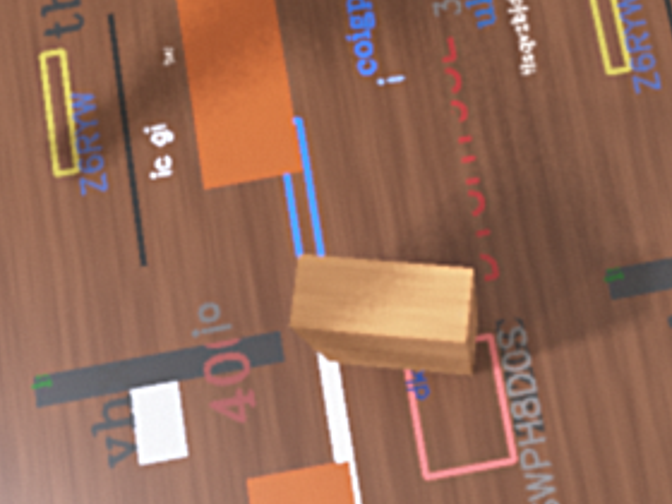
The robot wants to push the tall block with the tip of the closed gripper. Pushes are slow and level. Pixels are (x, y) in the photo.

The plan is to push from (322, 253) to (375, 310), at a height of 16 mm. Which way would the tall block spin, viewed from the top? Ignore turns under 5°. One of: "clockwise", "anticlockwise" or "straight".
anticlockwise
